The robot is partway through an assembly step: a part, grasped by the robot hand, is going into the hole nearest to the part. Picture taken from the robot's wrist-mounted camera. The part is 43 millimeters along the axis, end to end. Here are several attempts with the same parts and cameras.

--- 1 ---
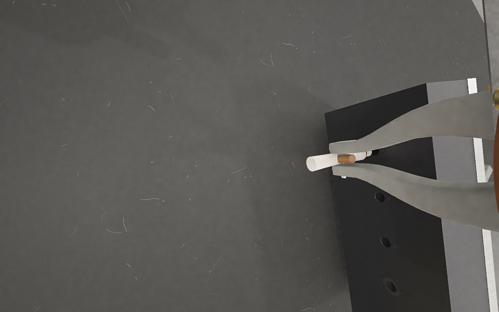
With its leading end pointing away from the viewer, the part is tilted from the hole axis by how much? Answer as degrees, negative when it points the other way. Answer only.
2.6
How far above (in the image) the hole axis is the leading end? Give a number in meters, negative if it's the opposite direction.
0.000
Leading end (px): [367, 151]
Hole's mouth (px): [373, 150]
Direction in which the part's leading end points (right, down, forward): [0.92, -0.16, 0.35]

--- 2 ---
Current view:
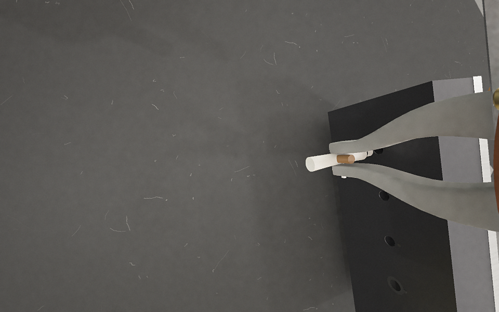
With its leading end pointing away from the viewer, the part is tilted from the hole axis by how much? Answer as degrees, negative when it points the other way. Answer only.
0.0
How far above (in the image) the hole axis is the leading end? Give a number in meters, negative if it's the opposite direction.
0.000
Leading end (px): [369, 151]
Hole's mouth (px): [378, 149]
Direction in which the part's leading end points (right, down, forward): [0.93, -0.17, 0.31]

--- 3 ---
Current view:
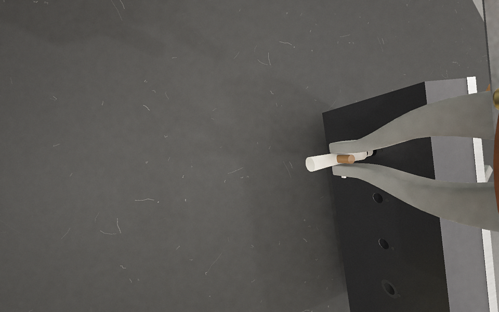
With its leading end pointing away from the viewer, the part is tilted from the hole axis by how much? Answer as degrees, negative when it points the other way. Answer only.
0.0
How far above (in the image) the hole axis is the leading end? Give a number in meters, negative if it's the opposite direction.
0.000
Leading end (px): [369, 151]
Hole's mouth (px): [371, 150]
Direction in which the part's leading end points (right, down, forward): [0.93, -0.17, 0.31]

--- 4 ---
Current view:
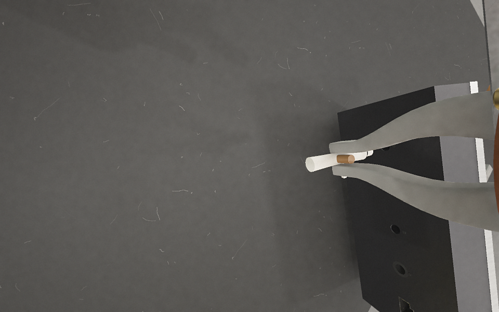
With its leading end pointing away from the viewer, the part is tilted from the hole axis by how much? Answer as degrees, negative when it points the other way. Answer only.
-0.3
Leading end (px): [369, 151]
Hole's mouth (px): [385, 146]
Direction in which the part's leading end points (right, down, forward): [0.93, -0.18, 0.31]

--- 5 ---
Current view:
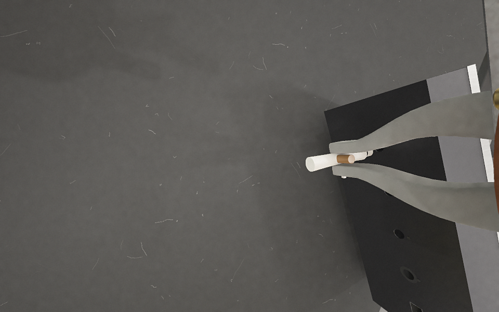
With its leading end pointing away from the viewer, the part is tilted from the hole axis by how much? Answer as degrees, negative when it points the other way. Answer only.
2.7
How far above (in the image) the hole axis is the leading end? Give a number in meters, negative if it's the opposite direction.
0.000
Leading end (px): [369, 151]
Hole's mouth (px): [378, 147]
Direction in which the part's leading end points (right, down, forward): [0.93, -0.17, 0.31]

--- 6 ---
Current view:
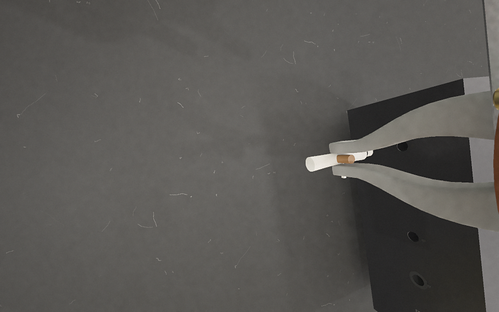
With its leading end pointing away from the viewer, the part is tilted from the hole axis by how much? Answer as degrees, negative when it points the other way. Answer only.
0.0
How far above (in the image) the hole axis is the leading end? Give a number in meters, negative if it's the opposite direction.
0.001
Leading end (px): [369, 151]
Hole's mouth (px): [402, 146]
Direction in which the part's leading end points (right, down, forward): [0.93, -0.17, 0.31]

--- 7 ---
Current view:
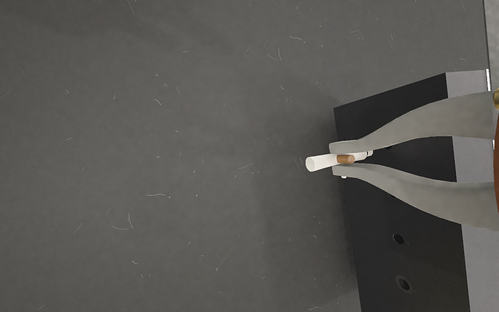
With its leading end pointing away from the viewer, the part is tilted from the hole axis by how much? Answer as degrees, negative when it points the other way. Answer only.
0.0
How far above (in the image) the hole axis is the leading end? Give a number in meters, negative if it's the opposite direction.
-0.002
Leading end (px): [369, 151]
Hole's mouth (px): [386, 144]
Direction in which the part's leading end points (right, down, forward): [0.93, -0.17, 0.31]

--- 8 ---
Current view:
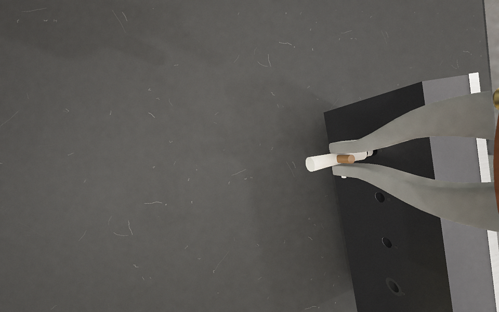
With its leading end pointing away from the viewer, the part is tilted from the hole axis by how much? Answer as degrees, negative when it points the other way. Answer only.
3.0
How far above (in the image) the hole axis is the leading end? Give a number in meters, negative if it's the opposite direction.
0.000
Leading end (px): [369, 151]
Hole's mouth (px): [372, 150]
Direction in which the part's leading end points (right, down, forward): [0.93, -0.17, 0.31]
